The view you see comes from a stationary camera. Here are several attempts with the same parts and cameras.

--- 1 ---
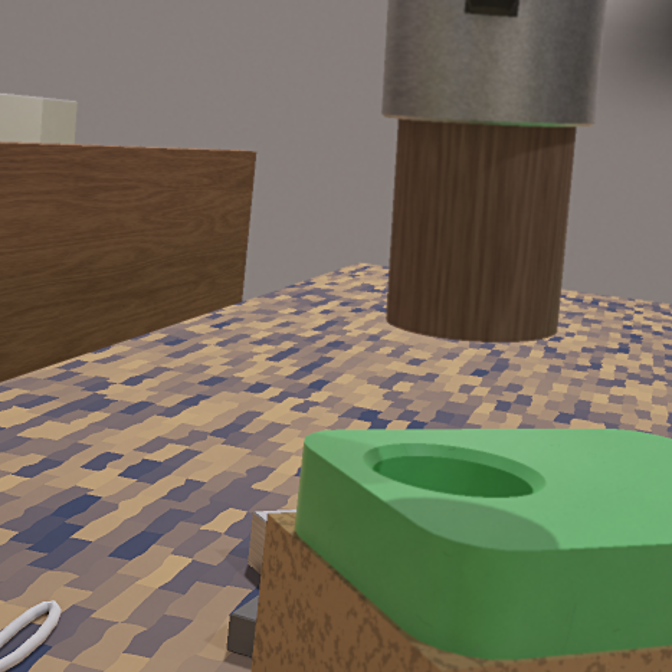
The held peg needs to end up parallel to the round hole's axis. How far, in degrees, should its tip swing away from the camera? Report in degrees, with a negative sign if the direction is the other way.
-3
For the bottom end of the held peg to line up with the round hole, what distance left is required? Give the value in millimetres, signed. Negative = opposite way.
0
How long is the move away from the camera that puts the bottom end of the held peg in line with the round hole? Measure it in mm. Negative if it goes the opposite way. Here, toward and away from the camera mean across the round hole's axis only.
12
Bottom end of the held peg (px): [470, 323]
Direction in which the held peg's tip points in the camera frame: [-0.04, 0.97, 0.22]

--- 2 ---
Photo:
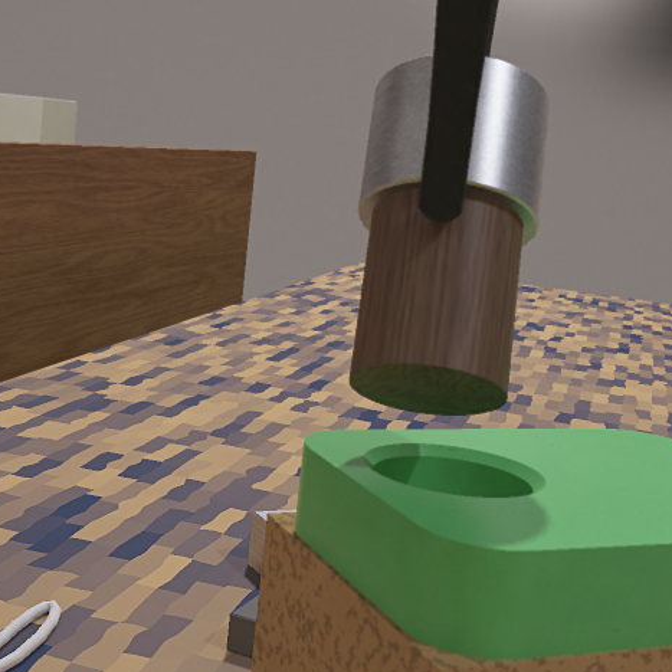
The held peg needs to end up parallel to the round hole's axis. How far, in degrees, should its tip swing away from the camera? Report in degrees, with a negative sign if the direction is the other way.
30
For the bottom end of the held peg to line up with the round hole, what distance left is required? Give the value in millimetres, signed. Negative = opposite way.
-7
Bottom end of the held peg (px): [427, 391]
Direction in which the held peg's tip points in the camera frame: [-0.15, 0.93, -0.33]
